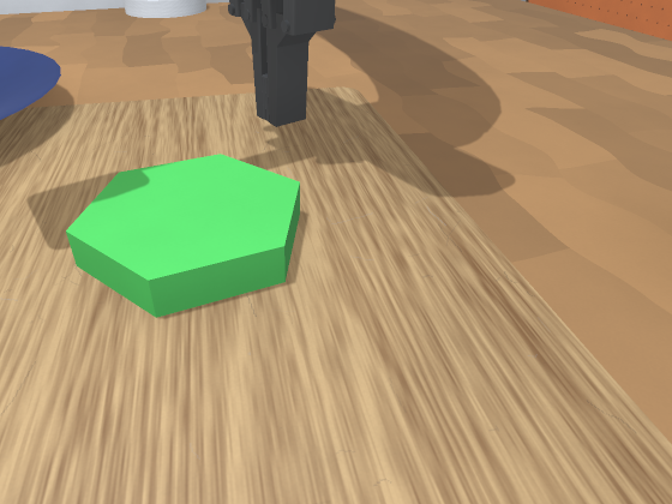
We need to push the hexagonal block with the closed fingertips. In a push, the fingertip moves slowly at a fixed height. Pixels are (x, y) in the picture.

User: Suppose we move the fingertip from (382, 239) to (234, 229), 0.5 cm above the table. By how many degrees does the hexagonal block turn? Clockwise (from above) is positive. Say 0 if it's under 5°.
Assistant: 0
